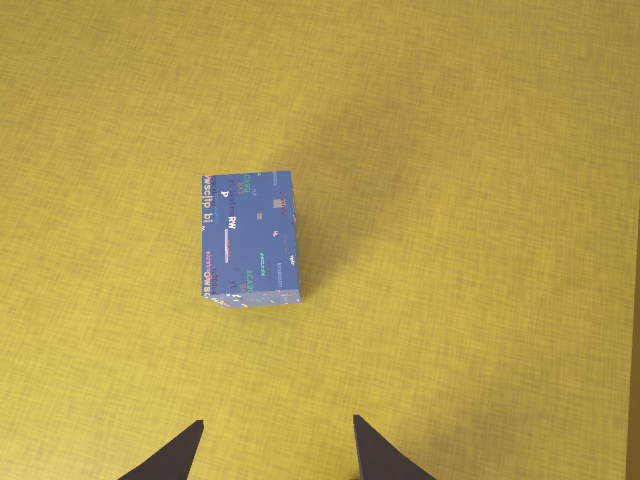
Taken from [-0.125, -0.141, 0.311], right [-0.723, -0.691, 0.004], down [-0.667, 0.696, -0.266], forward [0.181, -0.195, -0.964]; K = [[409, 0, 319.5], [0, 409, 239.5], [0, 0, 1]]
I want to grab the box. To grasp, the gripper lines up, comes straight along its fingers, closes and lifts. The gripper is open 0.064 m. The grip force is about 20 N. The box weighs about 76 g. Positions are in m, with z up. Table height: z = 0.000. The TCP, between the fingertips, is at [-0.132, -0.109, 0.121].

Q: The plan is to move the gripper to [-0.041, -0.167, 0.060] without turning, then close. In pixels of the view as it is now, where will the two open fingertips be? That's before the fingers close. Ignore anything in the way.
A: [202, 229] and [302, 226]

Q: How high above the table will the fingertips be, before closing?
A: 0.060 m

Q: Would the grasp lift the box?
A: Yes.
